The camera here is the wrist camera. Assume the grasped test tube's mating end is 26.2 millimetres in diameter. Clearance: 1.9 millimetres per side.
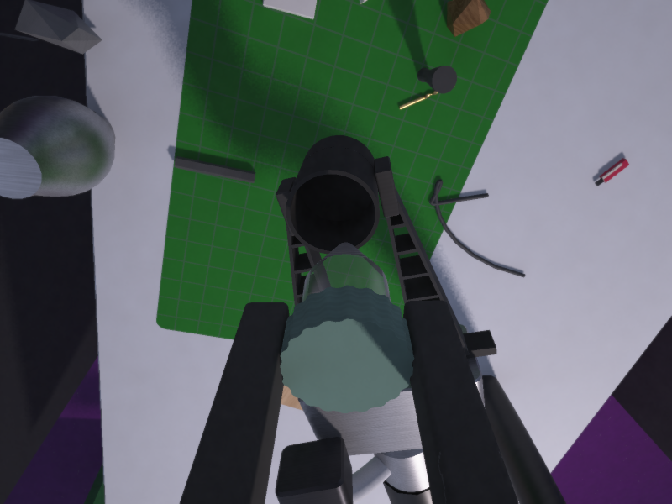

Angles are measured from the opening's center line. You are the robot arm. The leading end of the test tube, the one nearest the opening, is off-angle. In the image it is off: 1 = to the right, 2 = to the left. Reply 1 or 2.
2

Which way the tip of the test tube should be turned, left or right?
It should be turned to the right.

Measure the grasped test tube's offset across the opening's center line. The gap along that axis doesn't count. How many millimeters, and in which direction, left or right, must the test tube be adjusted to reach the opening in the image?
6 mm, left

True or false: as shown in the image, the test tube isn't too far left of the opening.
True

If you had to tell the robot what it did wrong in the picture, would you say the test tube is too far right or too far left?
I'd say it's too far right.

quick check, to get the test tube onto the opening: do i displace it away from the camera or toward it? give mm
toward the camera, 12 mm
